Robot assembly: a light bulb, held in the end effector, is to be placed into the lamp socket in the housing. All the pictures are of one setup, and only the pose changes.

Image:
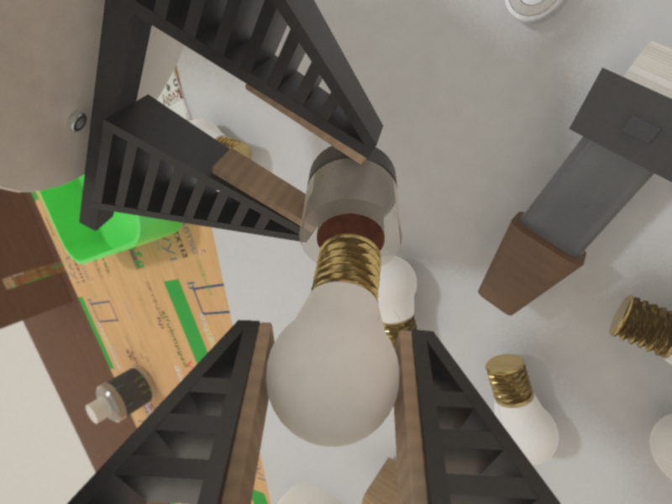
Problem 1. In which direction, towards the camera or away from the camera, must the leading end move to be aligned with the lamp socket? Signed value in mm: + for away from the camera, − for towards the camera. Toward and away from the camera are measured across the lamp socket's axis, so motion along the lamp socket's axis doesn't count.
-2
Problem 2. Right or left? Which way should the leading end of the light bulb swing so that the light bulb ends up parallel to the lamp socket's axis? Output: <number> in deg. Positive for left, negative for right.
5
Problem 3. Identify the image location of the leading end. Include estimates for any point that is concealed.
(350, 254)
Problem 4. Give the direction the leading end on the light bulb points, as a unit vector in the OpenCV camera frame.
[0.13, -0.71, 0.70]

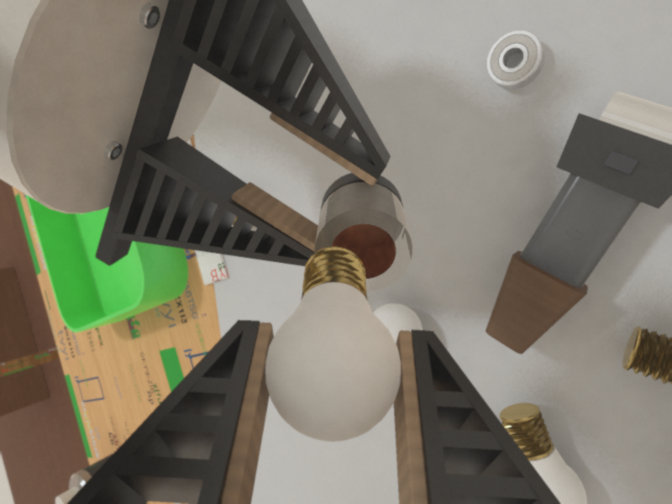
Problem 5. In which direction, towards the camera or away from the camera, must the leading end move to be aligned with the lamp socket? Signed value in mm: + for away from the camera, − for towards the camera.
-3
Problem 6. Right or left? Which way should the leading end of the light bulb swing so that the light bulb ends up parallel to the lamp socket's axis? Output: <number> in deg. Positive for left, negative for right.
-2
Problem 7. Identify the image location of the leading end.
(334, 270)
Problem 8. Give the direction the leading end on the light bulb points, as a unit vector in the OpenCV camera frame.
[0.00, -0.53, 0.85]

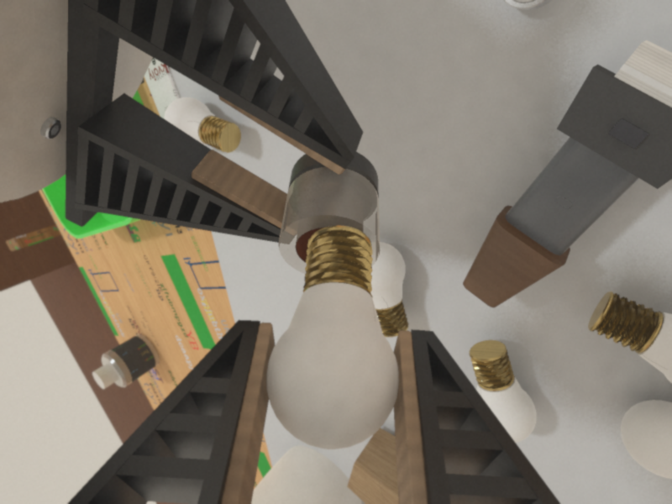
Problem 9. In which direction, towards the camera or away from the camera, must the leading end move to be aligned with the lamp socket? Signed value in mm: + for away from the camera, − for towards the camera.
3
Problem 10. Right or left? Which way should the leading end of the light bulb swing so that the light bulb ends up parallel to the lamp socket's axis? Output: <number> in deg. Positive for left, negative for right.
0
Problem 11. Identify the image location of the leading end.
(340, 244)
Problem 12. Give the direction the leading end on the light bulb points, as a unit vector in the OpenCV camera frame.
[0.05, -0.81, 0.59]
